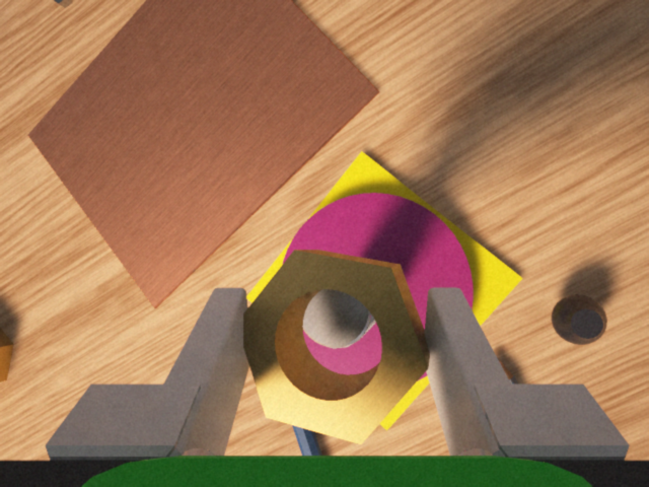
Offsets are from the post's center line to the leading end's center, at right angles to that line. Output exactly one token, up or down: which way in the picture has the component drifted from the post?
down

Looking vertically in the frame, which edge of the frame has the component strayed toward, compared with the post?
The bottom edge

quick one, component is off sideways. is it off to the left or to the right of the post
to the right

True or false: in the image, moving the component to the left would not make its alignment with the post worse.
True
